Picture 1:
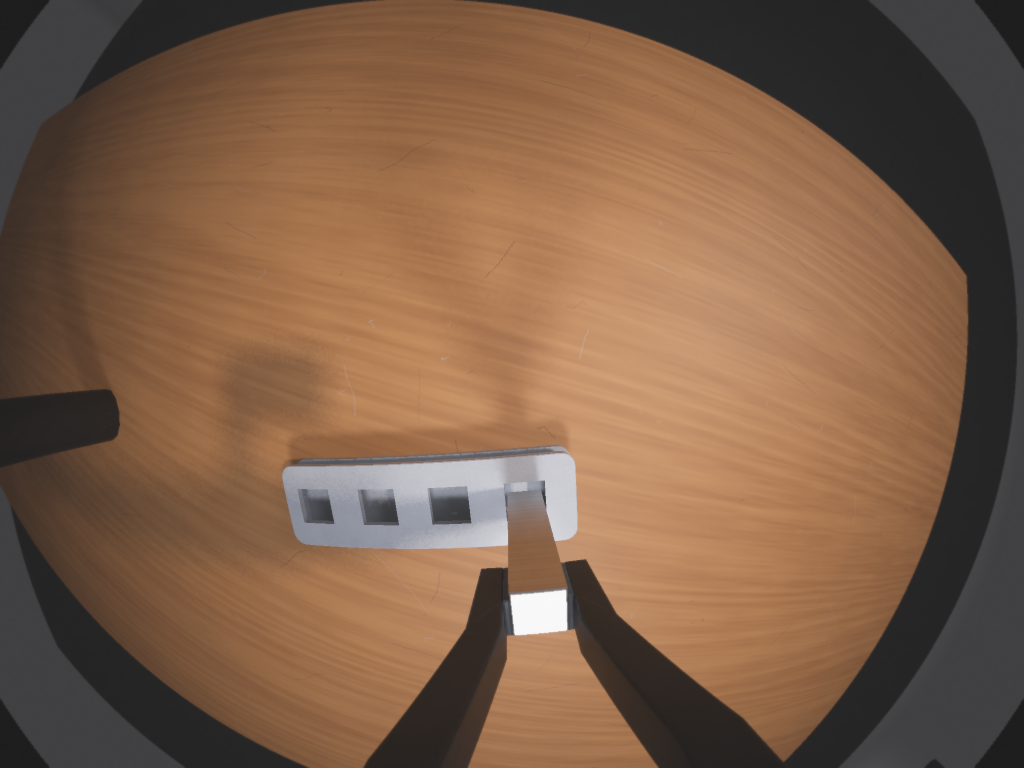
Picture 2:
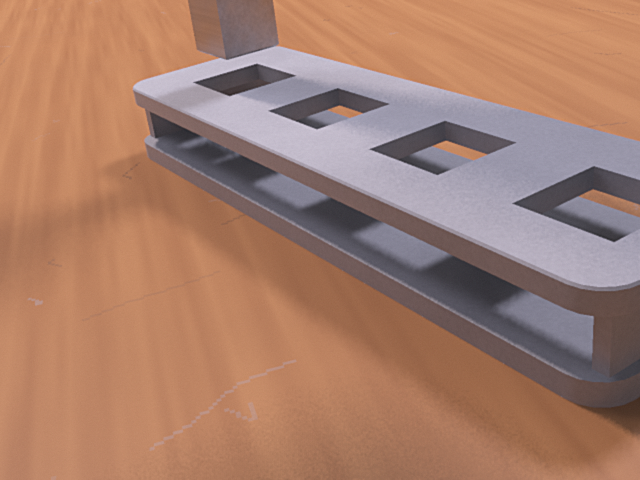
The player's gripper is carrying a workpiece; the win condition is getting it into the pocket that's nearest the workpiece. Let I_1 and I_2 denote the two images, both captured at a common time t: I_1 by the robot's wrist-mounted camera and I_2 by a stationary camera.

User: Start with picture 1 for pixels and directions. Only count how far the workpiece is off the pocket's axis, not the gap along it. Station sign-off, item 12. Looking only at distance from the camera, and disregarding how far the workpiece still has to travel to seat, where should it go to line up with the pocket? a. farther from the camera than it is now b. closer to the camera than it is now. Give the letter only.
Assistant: a
